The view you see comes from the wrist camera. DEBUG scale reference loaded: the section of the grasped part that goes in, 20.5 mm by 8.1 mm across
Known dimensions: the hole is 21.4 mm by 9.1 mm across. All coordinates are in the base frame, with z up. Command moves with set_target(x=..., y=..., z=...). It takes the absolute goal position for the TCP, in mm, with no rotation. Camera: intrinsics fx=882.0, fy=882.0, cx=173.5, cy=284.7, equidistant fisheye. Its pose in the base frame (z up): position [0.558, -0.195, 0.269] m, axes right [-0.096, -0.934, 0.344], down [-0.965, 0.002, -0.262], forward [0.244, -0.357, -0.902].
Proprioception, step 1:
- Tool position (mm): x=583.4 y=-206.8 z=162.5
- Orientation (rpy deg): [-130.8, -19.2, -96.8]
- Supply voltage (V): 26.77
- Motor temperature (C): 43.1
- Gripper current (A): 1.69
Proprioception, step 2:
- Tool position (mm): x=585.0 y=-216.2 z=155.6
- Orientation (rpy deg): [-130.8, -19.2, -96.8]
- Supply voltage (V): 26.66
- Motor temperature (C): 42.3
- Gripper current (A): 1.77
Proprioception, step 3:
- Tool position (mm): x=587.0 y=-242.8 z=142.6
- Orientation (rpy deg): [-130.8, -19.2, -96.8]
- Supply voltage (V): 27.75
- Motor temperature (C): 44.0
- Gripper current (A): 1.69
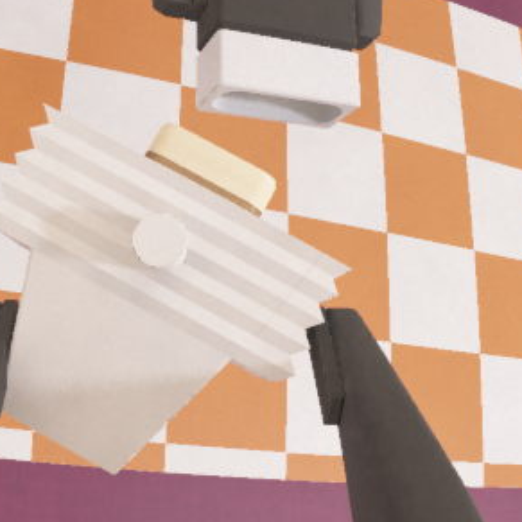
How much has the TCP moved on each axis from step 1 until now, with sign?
x=3.6 y=-36.0 z=-19.9
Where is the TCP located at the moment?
x=587.0 y=-242.8 z=142.6
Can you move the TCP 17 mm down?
set_target(x=587.0, y=-242.8, z=125.6)
